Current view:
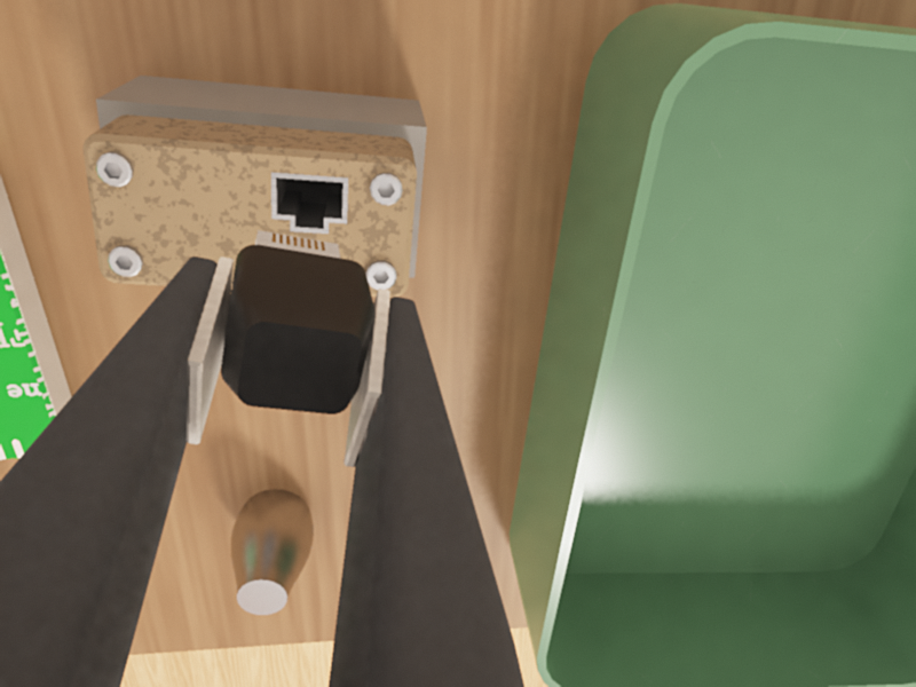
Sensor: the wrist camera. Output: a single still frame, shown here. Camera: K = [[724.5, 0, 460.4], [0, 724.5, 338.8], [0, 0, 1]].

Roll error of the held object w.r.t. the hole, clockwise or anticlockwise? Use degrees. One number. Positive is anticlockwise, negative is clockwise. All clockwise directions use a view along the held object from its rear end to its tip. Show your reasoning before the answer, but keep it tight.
Across its tip, its midline runs from (254, 250) to (333, 263)
Matched to the hole, that would run from (254, 256) to (334, 258)
So it's rolled about 9° clockwise
Answer: -9
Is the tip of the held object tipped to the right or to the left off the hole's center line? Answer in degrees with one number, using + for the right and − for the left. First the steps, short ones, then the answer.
Tip at (294, 257)
30 mm back along its center line: (299, 357)
If it were straight, that would be at (268, 357)
The difference has a component of 30.1 px to the right
At about 9.11 px/mm, that's 30.1 / 9.11 = 3.3 mm
Its rear end leans asin(3.3 / 30) = 6° that way, so its tip points to the left
Answer: -6
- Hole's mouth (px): (309, 198)
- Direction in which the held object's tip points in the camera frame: [-0.21, -0.47, 0.85]
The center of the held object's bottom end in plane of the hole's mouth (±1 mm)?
No
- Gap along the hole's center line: 28.4 mm
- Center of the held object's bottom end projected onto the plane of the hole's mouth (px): (310, 199)
